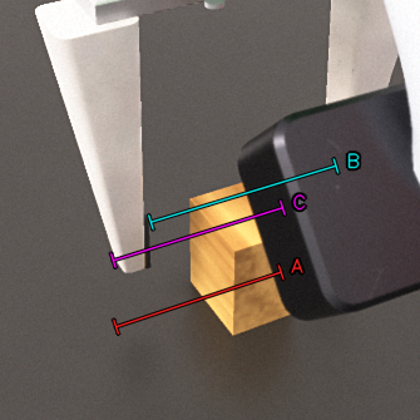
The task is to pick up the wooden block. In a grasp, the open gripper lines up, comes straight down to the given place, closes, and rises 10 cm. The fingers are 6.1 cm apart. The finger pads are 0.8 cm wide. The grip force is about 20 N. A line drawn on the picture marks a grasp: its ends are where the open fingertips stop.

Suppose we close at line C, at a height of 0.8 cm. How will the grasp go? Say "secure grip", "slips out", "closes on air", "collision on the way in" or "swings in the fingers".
closes on air
